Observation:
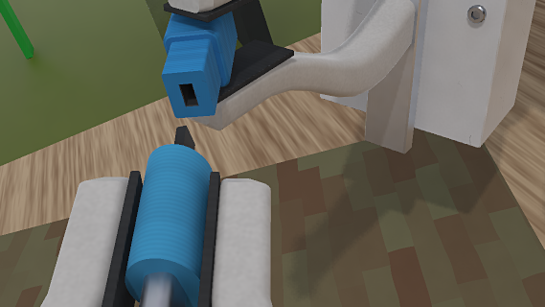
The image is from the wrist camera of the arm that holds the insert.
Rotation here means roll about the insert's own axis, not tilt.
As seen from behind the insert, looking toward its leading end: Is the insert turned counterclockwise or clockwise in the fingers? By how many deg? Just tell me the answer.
15.3° counterclockwise
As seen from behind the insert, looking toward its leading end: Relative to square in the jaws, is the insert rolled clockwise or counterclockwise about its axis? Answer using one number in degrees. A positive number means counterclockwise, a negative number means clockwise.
15.3
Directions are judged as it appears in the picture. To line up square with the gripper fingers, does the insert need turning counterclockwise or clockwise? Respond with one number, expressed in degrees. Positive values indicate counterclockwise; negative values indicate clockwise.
-15.3
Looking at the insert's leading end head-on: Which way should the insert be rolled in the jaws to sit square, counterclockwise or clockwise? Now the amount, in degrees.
15.3° counterclockwise
